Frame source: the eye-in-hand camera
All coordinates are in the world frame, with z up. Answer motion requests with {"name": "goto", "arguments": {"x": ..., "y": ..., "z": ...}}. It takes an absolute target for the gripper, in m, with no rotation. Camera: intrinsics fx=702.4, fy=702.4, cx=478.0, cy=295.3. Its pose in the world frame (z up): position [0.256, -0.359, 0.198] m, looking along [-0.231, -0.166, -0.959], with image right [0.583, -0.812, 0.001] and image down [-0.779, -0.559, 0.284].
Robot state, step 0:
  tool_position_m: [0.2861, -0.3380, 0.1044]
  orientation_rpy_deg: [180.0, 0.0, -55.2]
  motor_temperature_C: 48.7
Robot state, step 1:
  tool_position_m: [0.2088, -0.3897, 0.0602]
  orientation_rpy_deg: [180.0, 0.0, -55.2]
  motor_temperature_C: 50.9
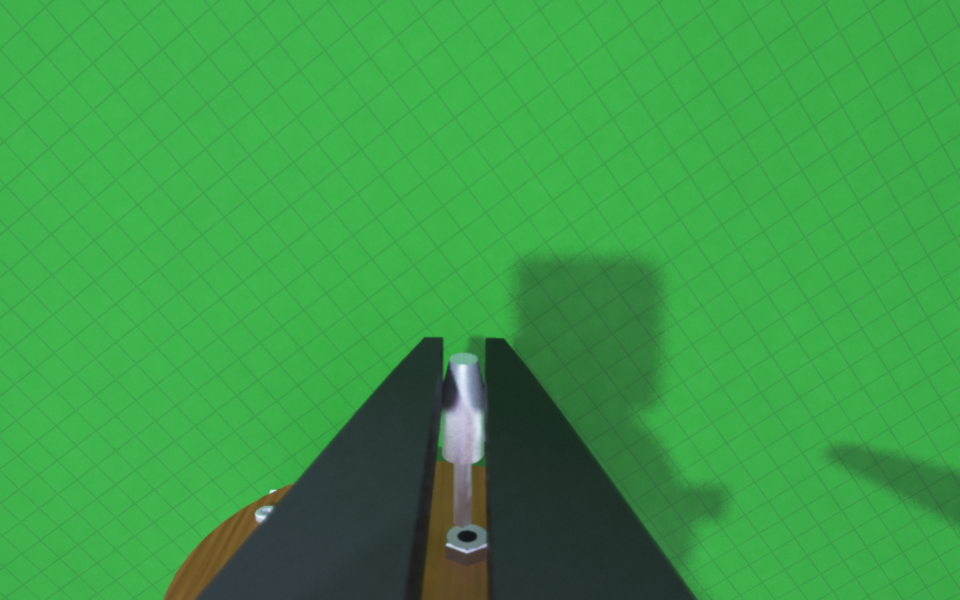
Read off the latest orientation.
[180.0, 0.0, -55.2]
